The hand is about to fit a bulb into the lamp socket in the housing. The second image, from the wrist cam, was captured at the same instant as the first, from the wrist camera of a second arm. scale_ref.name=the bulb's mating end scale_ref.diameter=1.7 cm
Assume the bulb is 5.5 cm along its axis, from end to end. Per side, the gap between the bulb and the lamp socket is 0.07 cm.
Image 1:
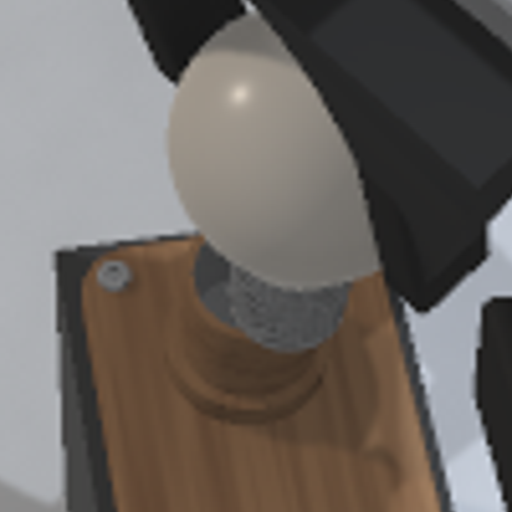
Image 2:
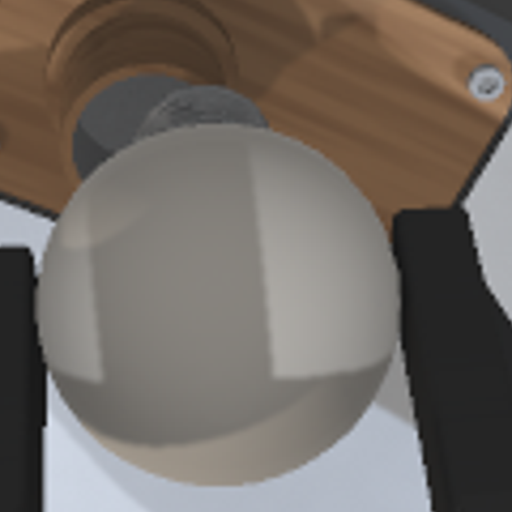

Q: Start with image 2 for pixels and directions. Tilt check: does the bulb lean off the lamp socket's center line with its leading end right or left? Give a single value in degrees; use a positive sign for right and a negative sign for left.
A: 2
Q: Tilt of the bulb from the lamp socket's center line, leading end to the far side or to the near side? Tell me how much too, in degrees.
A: far side, 1 degree
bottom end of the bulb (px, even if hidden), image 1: [287, 302]
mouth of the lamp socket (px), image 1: [258, 275]
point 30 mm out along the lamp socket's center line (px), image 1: [276, 160]
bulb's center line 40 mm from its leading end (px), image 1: [312, 132]
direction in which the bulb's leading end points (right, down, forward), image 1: [0.01, 0.40, 0.91]
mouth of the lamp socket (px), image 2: [149, 146]
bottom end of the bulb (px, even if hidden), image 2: [204, 148]
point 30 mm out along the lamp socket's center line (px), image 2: [163, 267]
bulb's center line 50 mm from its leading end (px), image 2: [224, 370]
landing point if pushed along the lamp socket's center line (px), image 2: [203, 143]
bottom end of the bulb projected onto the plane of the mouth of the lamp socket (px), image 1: [286, 307]
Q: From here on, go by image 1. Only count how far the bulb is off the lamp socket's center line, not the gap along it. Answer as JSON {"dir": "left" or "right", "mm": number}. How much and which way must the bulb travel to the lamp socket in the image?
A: {"dir": "left", "mm": 4.7}
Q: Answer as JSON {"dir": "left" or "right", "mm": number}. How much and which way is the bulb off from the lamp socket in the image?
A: {"dir": "right", "mm": 4.7}
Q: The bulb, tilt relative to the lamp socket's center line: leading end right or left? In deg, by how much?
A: right, 1 degree
